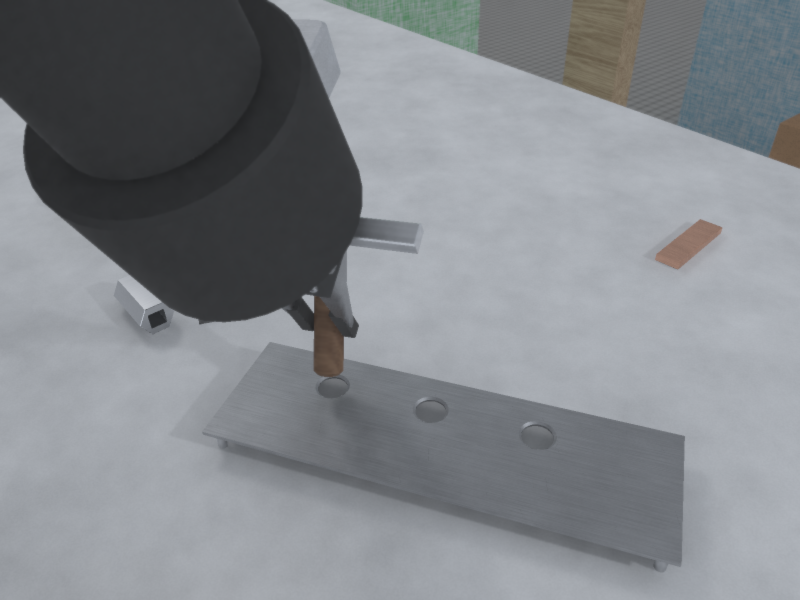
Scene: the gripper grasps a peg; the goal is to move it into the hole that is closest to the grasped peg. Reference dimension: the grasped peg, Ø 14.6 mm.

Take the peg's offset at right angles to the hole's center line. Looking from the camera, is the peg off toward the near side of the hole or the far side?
Near side
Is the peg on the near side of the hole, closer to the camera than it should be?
Yes
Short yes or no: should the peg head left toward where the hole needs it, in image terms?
No
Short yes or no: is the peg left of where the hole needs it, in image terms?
Yes
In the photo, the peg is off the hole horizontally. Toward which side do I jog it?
The right side
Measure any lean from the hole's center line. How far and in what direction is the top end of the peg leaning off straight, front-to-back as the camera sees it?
27.4° away from the camera
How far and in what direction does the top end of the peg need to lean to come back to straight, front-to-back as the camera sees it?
27.4° toward the camera
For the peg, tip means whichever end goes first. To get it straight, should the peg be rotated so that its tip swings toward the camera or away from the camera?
Away from the camera
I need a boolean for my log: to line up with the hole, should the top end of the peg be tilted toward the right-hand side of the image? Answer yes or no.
no
